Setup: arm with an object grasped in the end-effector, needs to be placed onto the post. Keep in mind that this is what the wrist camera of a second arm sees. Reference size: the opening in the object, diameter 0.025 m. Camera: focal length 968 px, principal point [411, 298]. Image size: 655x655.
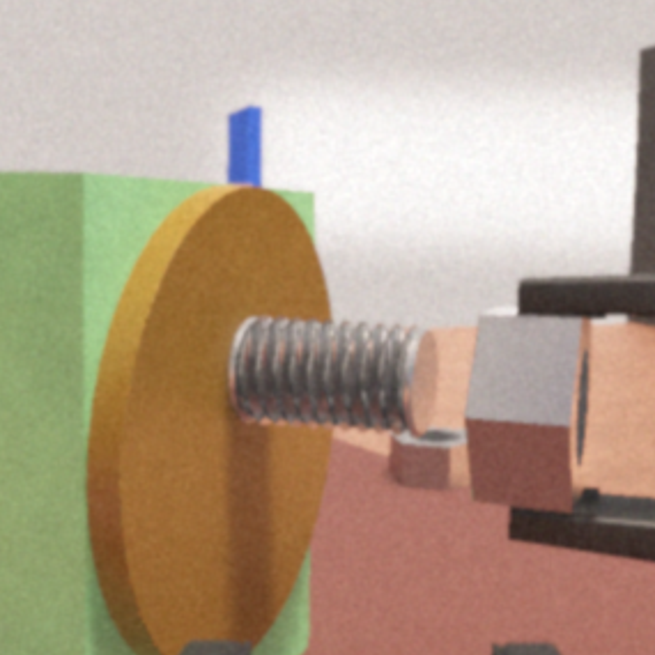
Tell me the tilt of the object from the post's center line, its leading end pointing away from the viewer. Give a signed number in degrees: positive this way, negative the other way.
0
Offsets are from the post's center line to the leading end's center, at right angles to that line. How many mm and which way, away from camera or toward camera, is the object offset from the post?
7.2 mm away from the camera.
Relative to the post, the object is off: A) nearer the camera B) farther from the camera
B
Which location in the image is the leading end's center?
[486, 400]
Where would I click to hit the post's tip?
[425, 381]
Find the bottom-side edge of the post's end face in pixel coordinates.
[421, 433]
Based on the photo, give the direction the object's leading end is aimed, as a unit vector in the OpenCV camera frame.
[-0.96, -0.05, 0.27]
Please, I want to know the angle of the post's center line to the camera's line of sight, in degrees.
76
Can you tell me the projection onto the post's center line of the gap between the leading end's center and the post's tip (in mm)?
11.7
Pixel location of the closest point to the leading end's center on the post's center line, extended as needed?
[480, 385]
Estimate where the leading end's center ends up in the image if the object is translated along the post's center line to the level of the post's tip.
[433, 395]
